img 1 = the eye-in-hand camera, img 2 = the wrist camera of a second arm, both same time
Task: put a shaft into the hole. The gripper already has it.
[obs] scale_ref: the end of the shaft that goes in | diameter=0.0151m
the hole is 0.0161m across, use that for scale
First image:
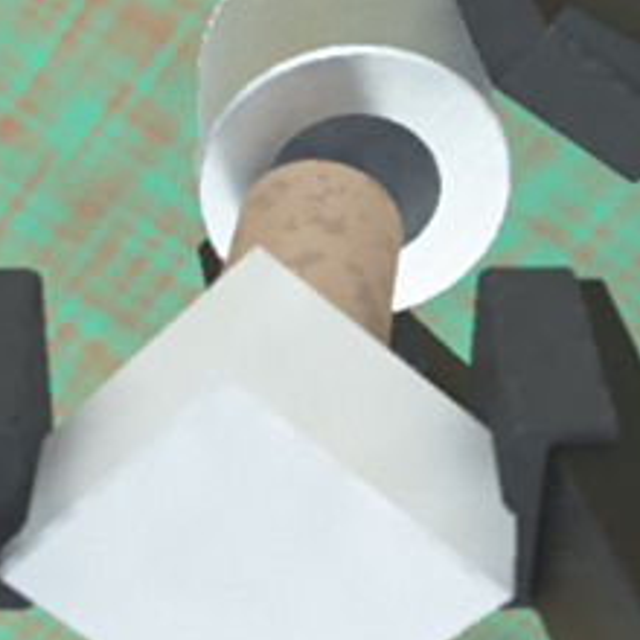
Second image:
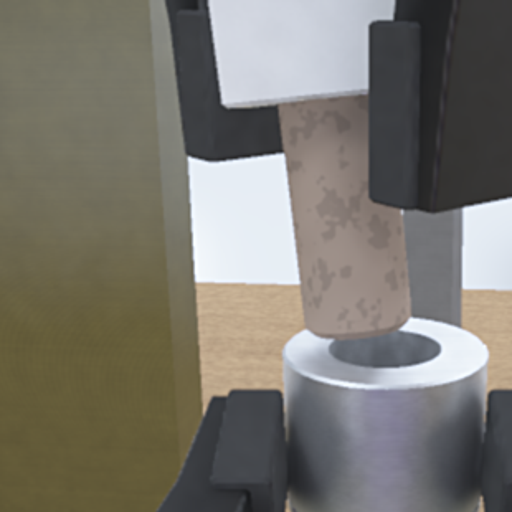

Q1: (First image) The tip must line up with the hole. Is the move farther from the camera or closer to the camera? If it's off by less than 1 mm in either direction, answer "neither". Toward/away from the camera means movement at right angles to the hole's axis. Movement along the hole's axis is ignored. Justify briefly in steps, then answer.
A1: The first image: tip at [320, 226], hole at [354, 191]
The second image: tip at [359, 328], hole at [385, 348]
Let g be the gap along the axis, d the offset away from the first image's camera, and s the offset to the right in the first image
s ≈ -3.3 mm
In the first image it looks 2.8 mm out along the axis: 0.52 g + 0.85 d + 0.02 s = 2.8
In the second image it looks 2.7 mm out along the axis: 0.94 g - 0.25 d - 0.23 s = 2.7
Solving: g = 2.5 mm, d = 1.8 mm
Answer: closer
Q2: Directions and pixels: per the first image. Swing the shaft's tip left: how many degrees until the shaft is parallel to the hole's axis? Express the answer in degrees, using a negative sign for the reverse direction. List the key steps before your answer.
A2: Tip at [320, 226]
30 mm back along its center line: [278, 431]
If it were straight, that would be at [336, 433]
The difference has a component of 58.3 px left
At about 12.86 px/mm, that's 58.3 / 12.86 = 4.5 mm
Its rear end leans asin(4.5 / 30) = 9° that way, so its tip points right
Answer: 9
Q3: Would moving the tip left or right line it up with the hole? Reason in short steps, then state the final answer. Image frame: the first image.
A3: Tip at [320, 226], hole at [354, 191]
Gap along the axis ≈ 2.5 mm
Pushed straight in, it lands at [319, 211]
Its miss has a component of 36.5 px left
Scale that way ≈ 10.9 px/mm
Offset = 36.5 / 10.9 = 3.3 mm
Answer: right
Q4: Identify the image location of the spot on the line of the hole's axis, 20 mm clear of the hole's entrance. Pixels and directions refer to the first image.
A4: [368, 317]
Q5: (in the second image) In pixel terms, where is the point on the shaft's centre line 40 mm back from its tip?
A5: [327, 29]
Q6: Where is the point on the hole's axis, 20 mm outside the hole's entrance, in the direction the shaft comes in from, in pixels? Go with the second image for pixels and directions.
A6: [386, 207]
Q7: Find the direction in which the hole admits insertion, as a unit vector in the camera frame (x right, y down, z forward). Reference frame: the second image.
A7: [0.00, 0.92, 0.39]
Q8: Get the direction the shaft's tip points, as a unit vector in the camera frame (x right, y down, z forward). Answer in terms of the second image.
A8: [0.10, 0.95, 0.28]
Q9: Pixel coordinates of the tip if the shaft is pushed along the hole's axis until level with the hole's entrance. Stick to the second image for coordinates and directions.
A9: [359, 345]
